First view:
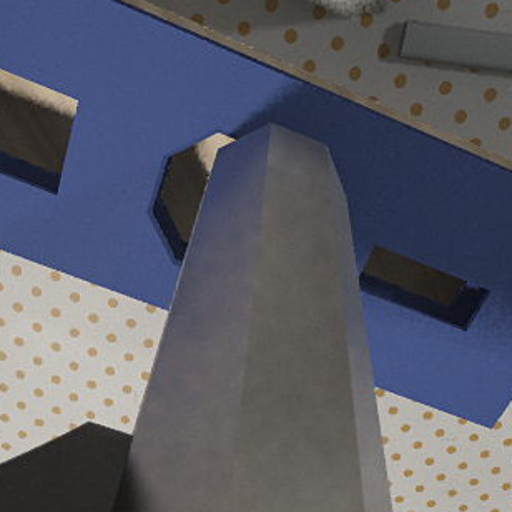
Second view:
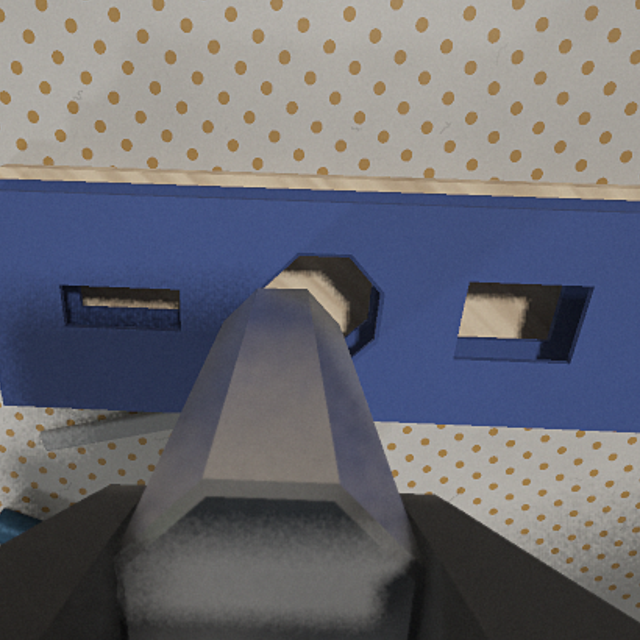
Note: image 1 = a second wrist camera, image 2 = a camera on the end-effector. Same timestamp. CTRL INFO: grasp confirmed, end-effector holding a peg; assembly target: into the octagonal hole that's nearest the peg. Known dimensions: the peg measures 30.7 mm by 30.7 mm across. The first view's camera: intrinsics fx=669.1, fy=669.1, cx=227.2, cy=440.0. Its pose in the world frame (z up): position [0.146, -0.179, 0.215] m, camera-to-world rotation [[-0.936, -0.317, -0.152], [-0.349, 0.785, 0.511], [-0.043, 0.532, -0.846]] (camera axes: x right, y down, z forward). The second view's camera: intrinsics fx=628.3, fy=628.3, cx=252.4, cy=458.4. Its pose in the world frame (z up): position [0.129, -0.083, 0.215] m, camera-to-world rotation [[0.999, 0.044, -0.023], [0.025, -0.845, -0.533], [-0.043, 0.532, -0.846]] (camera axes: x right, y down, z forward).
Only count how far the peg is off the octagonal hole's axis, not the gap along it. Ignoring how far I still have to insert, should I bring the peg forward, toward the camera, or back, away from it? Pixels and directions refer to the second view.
I should bring it forward.

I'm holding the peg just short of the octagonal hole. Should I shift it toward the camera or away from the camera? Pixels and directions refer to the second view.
I should shift it toward the camera.

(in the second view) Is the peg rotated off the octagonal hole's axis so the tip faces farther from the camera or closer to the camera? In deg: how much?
Farther, 8°

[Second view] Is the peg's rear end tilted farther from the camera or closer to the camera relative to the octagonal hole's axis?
Closer
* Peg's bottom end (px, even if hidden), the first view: [272, 198]
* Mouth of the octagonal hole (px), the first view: [221, 210]
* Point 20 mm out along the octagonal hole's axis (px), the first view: [216, 233]
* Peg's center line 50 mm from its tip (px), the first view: [264, 304]
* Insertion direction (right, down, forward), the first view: [0.04, -0.53, 0.85]
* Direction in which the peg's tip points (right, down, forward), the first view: [0.08, -0.64, 0.76]
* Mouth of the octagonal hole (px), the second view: [319, 316]
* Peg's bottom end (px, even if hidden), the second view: [280, 346]
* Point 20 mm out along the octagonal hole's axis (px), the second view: [323, 344]
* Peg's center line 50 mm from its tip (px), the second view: [277, 406]
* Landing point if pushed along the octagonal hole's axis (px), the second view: [280, 341]
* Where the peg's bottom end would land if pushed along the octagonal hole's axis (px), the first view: [272, 195]
